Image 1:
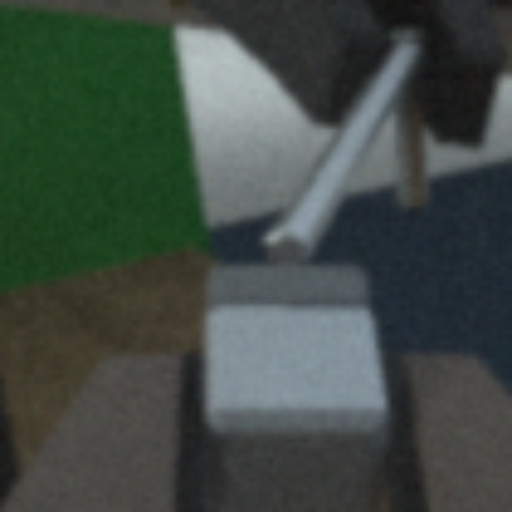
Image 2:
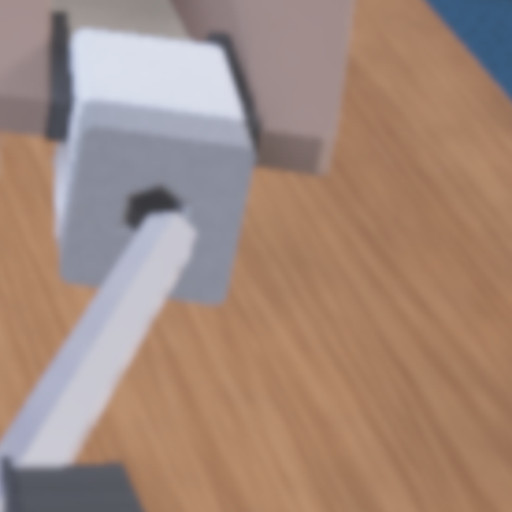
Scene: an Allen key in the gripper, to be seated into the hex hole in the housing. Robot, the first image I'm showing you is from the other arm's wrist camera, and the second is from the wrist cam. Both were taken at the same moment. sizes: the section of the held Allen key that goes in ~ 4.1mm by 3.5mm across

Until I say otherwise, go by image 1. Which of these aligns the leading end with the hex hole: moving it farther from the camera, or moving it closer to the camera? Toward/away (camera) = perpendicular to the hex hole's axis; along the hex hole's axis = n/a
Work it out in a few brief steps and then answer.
Image 1: leading end at (285, 251), hex hole at (285, 340)
Image 2: leading end at (169, 235), hex hole at (155, 216)
Let g be the gap along the axis, d the offset away from image 1's camera, and s the offset to the right in image 1
s ≈ 0.6 mm
In image 1 it looks 7.9 mm out along the axis: 0.48 g - 0.88 d = 7.9
In image 2 it looks 1.5 mm out along the axis: 0.43 g + 0.83 d - 0.35 s = 1.5
Solving: g = 10.4 mm, d = -3.3 mm
So: Farther
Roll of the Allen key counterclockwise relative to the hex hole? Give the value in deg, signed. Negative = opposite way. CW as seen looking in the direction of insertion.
-5
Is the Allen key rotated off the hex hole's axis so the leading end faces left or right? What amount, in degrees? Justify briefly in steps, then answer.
Leading end at (285, 251)
50 mm back along its center line: (398, 65)
If it were straight, that would be at (269, 63)
The difference has a component of 127.7 px right
At about 8.59 px/mm, that's 127.7 / 8.59 = 14.9 mm
Its tail end leans asin(14.9 / 50) = 17° that way, so its leading end points left
So: Left, 17 degrees
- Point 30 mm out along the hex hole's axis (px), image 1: (274, 196)
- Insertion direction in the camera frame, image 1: [0.00, 0.51, -0.86]
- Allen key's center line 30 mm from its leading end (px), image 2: (54, 424)
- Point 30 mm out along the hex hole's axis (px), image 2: (190, 423)
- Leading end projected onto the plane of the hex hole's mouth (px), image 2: (158, 177)
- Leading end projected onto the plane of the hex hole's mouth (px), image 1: (289, 304)
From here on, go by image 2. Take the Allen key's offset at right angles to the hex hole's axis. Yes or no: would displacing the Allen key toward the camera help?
No
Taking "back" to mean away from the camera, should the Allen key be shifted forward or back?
back
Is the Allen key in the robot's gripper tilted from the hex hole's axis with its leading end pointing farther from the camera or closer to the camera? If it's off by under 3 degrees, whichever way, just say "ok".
Farther
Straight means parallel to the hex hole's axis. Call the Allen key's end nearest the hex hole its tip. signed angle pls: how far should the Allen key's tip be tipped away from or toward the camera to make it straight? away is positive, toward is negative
-6°
